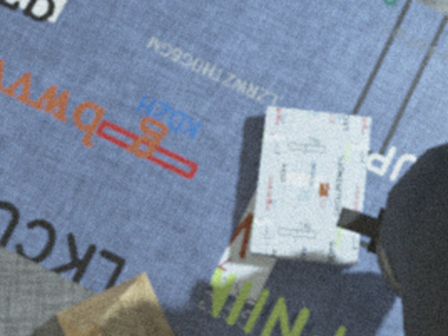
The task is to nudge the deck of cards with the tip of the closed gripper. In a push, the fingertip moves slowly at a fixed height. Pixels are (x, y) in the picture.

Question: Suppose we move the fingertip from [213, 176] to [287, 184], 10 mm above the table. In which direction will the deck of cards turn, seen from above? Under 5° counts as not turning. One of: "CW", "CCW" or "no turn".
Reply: no turn
